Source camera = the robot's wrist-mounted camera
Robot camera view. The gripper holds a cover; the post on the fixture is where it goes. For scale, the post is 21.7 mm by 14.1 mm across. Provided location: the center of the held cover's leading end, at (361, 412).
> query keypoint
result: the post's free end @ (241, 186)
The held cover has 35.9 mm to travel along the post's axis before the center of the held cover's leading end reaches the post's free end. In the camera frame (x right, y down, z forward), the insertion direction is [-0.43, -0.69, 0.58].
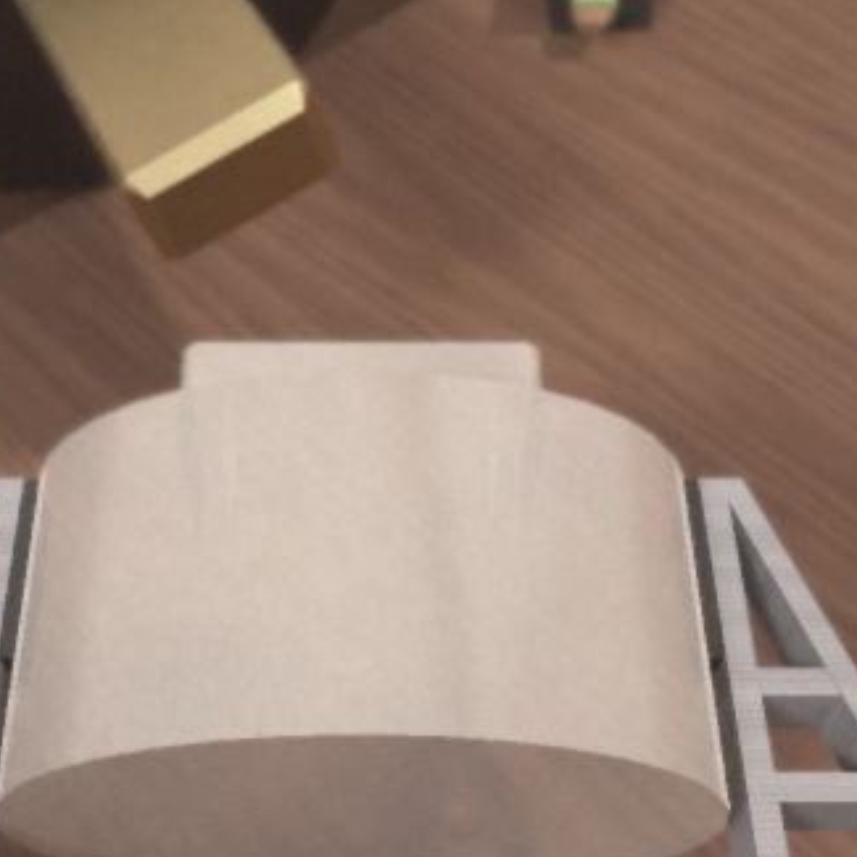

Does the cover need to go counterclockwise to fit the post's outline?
Yes

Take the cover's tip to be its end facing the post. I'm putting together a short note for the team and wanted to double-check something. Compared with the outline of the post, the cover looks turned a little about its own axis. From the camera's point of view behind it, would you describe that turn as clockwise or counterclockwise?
Clockwise

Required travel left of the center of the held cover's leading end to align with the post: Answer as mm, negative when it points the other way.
-1.7

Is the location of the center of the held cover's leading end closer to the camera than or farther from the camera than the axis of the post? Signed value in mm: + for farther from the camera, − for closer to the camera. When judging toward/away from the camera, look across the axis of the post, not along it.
-6.0

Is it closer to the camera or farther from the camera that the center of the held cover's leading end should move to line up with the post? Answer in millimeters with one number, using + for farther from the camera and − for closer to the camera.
6.0

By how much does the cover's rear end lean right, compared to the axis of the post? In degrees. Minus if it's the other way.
-26

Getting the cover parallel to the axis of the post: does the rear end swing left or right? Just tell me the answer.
Right
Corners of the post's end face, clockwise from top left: (147, 197), (302, 109), (330, 175), (183, 258)
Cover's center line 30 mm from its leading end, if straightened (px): (538, 700)
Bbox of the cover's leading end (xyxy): [181, 340, 540, 475]
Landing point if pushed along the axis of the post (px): (204, 158)
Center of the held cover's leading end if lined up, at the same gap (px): (398, 435)
